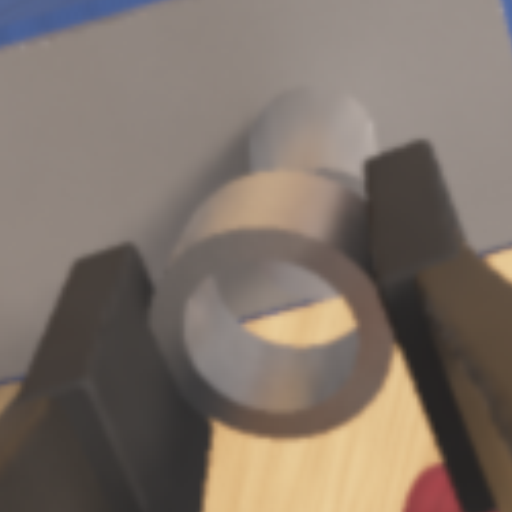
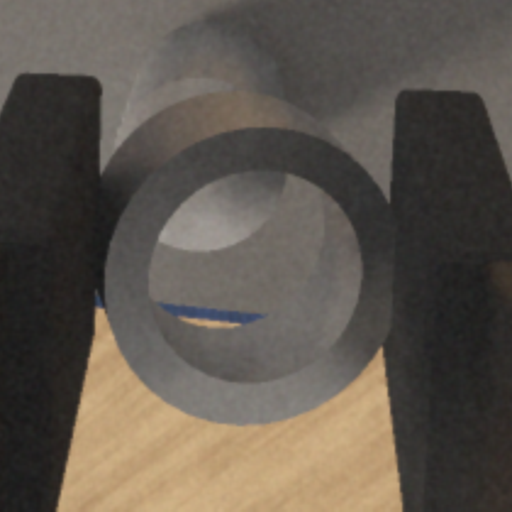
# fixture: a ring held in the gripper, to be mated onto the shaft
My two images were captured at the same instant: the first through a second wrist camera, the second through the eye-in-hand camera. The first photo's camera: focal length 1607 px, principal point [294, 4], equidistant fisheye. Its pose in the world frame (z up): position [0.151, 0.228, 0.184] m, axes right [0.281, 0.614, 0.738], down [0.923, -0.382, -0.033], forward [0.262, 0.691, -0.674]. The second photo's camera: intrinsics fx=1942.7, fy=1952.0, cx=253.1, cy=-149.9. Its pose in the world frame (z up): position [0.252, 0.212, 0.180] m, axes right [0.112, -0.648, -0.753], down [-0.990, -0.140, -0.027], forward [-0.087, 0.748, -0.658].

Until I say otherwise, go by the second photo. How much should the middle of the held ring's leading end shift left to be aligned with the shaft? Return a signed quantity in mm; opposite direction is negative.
2.4
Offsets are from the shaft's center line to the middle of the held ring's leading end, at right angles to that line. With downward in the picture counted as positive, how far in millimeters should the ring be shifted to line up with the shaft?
-2.1 mm
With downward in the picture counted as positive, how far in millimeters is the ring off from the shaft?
+2.1 mm
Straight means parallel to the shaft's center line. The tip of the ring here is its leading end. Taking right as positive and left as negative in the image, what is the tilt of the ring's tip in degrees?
-12°
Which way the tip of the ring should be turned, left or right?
It should be turned to the right.
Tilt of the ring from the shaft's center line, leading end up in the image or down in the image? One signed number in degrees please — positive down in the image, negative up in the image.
-1
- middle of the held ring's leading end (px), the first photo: [293, 274]
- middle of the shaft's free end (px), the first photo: [321, 235]
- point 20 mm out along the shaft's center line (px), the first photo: [330, 329]
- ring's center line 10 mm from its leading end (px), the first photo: [272, 330]
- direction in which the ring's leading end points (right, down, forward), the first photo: [0.17, -0.32, 0.93]
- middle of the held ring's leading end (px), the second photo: [226, 229]
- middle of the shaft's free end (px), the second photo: [199, 164]
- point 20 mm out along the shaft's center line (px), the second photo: [189, 236]
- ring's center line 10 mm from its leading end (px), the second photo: [252, 271]
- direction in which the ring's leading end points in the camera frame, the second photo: [-0.20, -0.10, 0.98]
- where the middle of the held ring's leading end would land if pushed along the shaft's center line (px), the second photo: [229, 190]
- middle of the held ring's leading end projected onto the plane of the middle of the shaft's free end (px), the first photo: [290, 226]
